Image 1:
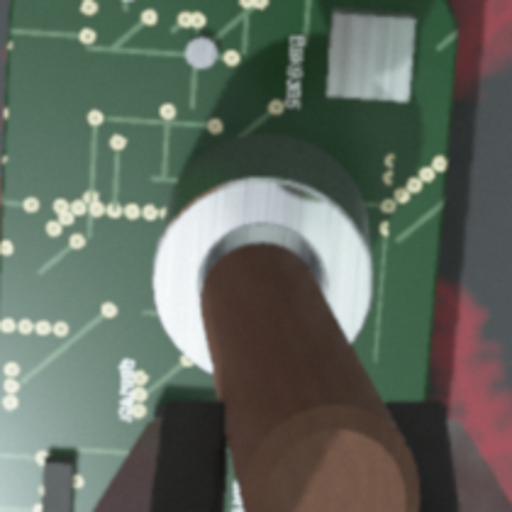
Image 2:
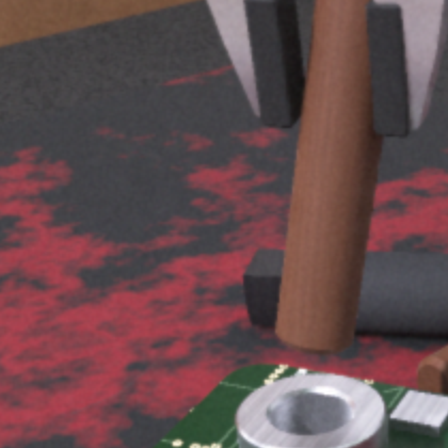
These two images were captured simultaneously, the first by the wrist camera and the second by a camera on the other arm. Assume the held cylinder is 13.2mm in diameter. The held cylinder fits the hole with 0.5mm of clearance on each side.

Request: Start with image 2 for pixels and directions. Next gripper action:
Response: Swing the held cylinder's tail end 12° left and 9° towards the camera, pivoting on its leading end. Move the held cylinder 1 mm left and 3 mm towards the camera. Then push it straight in.
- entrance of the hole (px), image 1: (262, 284)
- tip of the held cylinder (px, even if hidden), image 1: (258, 300)
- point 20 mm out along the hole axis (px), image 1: (257, 375)
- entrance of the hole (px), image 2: (311, 410)
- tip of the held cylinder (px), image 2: (313, 343)
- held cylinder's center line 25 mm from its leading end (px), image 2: (333, 197)
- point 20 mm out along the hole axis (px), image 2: (301, 306)
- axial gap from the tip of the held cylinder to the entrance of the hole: 11 mm
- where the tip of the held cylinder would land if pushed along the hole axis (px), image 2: (318, 399)
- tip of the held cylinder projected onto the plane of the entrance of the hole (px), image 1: (261, 254)

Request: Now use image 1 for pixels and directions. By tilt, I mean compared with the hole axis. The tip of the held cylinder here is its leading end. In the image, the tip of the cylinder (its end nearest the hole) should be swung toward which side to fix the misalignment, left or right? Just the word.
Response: right
